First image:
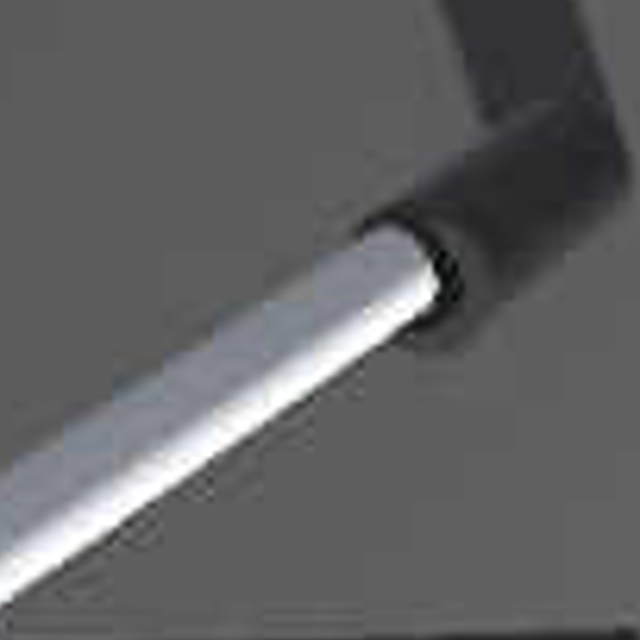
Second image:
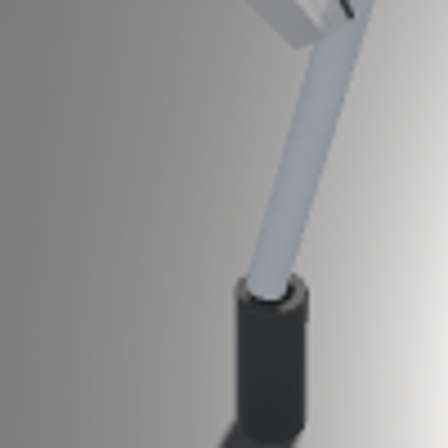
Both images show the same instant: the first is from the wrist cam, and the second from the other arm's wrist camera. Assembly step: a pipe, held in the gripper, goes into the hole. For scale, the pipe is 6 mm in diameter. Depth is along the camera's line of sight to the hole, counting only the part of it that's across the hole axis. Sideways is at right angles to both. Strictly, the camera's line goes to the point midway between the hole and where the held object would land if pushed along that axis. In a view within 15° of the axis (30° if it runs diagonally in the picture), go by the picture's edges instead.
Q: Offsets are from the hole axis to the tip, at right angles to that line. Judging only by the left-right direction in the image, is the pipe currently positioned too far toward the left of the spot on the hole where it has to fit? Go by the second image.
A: Yes
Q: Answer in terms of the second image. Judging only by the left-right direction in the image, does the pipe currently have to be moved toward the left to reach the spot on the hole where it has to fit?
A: No
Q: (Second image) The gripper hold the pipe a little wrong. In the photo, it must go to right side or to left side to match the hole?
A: Right side
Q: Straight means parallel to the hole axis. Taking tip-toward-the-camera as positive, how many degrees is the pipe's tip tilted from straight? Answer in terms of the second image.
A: -2 degrees
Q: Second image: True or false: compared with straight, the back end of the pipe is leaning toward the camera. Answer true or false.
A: true
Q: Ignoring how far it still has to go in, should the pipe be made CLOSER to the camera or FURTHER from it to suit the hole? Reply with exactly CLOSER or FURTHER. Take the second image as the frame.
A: FURTHER
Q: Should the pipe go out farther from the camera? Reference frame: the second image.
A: Yes
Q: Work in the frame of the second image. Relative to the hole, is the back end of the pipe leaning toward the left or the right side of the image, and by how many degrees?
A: Toward the right side, 13 degrees
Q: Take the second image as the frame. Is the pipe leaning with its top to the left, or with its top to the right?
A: Top to the right
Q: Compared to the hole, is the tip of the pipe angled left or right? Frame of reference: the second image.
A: Left.
